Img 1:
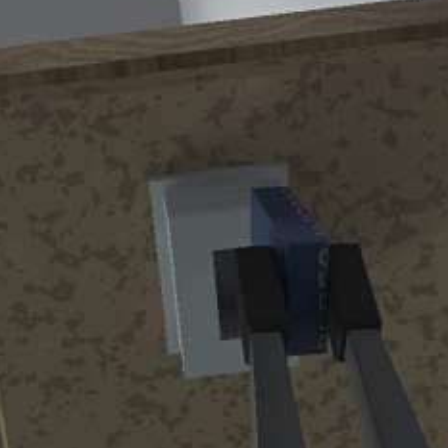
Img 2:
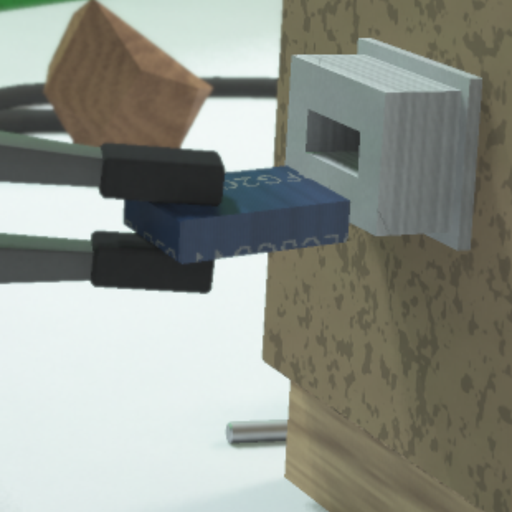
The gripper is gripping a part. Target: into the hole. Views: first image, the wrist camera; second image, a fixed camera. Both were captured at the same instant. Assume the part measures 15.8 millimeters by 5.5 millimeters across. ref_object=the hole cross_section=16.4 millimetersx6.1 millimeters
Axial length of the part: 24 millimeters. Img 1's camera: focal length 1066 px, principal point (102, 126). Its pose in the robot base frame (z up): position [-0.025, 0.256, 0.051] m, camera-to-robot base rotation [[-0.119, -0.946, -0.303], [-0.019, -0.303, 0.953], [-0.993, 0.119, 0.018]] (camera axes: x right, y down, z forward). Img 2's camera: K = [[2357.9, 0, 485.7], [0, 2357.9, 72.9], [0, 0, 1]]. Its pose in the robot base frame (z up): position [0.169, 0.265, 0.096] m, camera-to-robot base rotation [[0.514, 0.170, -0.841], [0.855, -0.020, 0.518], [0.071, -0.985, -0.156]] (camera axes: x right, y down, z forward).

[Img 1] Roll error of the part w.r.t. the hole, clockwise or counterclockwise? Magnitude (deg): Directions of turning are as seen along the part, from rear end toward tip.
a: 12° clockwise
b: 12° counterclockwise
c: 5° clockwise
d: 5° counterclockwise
c
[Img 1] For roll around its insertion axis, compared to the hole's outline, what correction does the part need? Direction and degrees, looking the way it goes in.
Counterclockwise 5°
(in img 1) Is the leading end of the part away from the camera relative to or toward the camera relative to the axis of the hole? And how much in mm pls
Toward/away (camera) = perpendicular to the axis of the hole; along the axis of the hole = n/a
Toward, 12.0 mm
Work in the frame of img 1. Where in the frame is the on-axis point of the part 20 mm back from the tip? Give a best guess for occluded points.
(300, 288)
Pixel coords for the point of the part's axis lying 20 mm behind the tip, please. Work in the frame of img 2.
(177, 219)
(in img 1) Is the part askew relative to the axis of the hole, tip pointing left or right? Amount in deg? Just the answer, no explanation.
Left, 4°
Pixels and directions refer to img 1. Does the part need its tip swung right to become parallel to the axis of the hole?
Yes
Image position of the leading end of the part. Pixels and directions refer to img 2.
(318, 202)
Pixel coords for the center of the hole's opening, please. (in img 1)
(235, 294)
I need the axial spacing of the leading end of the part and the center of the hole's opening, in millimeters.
7.9 mm
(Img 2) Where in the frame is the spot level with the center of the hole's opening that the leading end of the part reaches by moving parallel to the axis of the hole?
(374, 200)
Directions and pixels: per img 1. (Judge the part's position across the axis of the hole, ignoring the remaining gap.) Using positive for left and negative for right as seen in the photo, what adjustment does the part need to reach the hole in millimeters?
+7.7 mm
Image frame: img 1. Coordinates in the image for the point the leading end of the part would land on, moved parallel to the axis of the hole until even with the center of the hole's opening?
(260, 215)
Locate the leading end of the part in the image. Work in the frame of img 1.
(269, 237)
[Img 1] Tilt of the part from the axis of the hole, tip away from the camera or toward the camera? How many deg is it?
Away, 5°
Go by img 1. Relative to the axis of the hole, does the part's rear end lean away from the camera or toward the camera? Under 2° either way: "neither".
Toward
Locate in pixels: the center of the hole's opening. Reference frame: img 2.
(332, 142)
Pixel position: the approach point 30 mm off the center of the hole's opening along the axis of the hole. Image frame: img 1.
(267, 402)
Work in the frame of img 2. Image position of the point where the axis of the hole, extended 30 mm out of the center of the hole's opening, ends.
(118, 149)
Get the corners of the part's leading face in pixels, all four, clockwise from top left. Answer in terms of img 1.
(250, 187), (287, 185), (287, 285), (251, 287)
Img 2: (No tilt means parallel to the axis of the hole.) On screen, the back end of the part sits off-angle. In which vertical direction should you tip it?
Up
